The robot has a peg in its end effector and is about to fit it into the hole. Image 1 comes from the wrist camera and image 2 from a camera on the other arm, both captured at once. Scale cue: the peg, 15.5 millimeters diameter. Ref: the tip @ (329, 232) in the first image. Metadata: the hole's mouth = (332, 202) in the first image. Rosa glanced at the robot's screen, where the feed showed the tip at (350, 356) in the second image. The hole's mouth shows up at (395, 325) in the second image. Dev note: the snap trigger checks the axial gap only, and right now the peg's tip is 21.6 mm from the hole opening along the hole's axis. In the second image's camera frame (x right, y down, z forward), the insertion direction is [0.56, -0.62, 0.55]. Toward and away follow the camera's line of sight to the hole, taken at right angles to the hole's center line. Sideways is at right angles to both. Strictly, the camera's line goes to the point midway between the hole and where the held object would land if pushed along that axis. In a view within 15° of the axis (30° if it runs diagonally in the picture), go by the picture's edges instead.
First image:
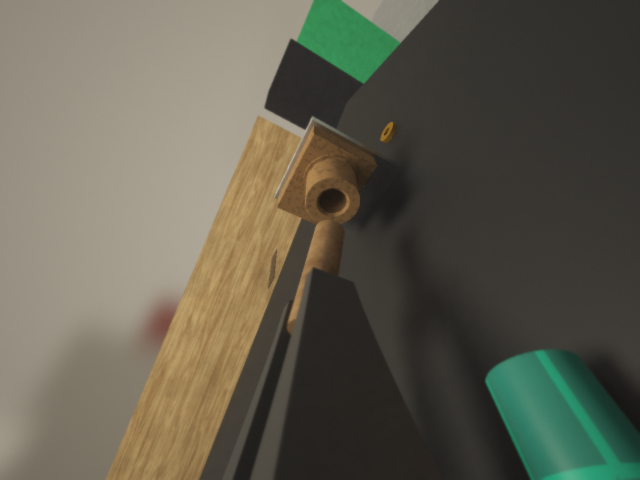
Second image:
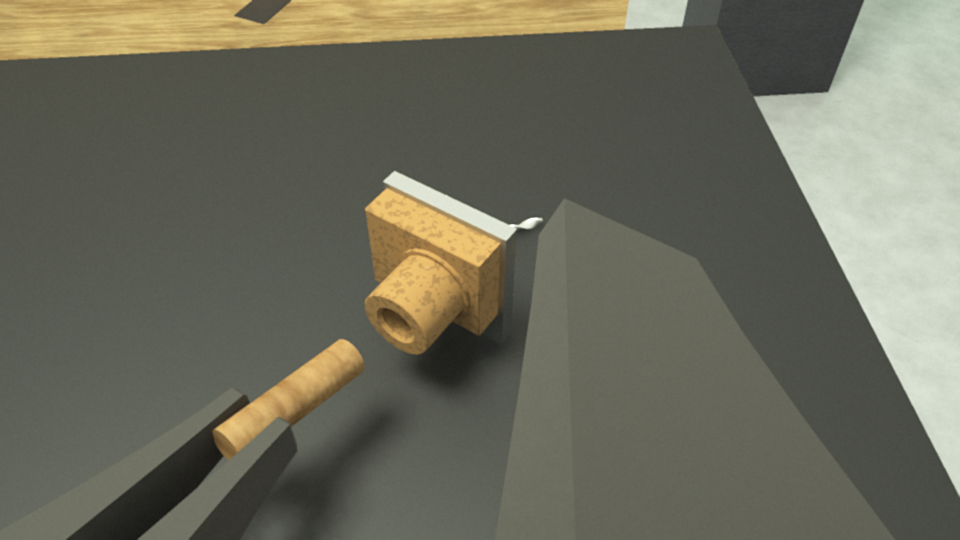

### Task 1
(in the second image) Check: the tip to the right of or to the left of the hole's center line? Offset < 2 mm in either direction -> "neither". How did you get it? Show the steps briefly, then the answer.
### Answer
Tip at (350, 356), hole at (395, 325)
Gap along the axis ≈ 21.6 mm
Pushed straight in, it lands at (384, 319)
Its miss has a component of 11.5 px left
Scale that way ≈ 2.5 px/mm
Offset = 11.5 / 2.5 = 4.6 mm
Answer: left

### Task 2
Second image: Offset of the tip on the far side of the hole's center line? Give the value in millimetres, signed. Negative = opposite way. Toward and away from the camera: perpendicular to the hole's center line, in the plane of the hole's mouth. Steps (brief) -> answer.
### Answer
The second image: tip at (350, 356), hole at (395, 325)
The first image: tip at (329, 232), hole at (332, 202)
Let g be the gap along the axis, d the offset away from the second image's camera, and s the offset to the right in the second image
s ≈ -4.6 mm
In the second image it looks 20.4 mm out along the axis: 0.89 g + 0.45 d = 20.4
In the first image it looks 14.8 mm out along the axis: 0.51 g + 0.76 d - 0.4 s = 14.8
Solving: g = 21.6 mm, d = 2.5 mm
Answer: +2.5

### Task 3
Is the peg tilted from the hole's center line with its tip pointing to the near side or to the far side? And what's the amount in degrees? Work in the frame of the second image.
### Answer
far side, 4°

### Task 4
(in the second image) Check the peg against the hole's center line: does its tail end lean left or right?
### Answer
left
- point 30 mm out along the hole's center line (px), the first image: (335, 234)
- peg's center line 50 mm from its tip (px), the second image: (246, 433)
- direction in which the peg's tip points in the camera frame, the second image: [0.64, -0.48, 0.61]
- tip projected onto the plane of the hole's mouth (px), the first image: (328, 209)

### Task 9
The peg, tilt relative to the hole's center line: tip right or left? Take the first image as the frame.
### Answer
right

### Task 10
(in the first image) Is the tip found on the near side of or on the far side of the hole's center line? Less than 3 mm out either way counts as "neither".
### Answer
far side

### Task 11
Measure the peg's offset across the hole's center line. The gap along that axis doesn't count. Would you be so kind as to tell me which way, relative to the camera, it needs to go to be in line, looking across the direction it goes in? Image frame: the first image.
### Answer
Toward the camera
